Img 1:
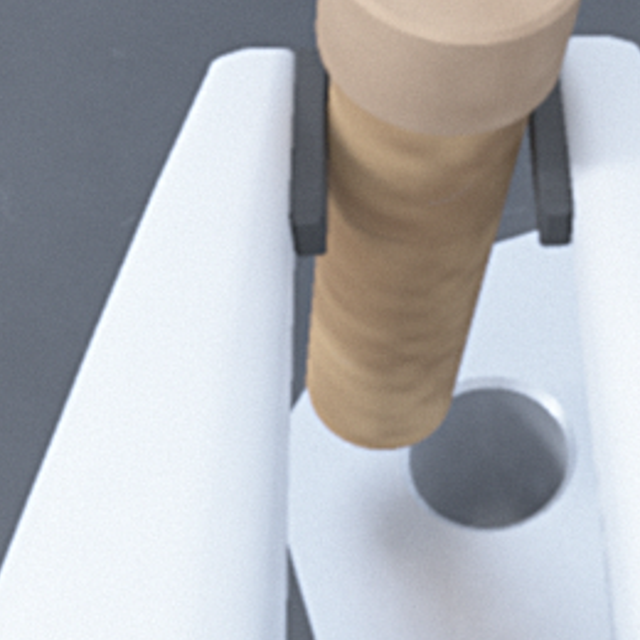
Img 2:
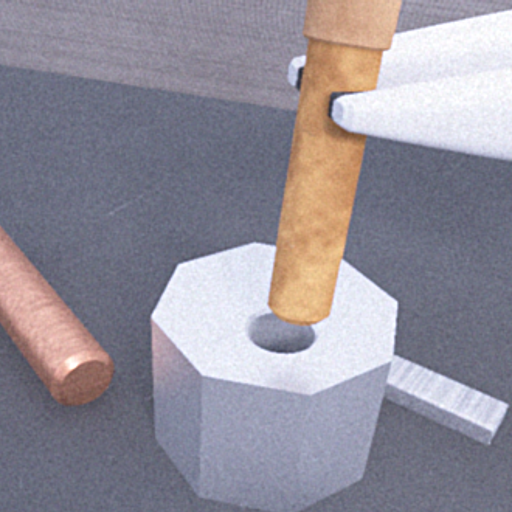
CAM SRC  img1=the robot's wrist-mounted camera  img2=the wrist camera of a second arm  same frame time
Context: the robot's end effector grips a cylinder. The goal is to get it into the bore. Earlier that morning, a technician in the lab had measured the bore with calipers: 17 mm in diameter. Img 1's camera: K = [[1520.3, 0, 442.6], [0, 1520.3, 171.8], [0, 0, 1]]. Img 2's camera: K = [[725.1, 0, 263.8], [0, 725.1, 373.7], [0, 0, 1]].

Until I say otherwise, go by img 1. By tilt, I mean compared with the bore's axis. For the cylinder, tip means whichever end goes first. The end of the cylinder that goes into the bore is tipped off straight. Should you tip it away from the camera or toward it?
toward
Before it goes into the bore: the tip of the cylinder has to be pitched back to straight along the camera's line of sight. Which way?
Toward the lens
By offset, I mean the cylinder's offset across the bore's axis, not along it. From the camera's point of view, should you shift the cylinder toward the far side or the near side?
The near side
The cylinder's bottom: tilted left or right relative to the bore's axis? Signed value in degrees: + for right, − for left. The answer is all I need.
-10
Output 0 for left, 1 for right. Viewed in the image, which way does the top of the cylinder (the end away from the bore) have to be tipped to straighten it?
0
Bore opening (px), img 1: (487, 451)
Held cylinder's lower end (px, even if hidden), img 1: (379, 390)
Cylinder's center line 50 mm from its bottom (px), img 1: (430, 96)
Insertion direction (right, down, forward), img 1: [0.09, 0.65, 0.76]
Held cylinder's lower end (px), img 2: (297, 315)
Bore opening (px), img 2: (281, 330)
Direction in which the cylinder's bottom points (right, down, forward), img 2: [-0.14, 0.87, 0.47]
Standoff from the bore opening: 11.9 mm
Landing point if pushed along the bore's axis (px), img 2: (292, 355)
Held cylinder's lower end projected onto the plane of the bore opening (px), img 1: (392, 451)
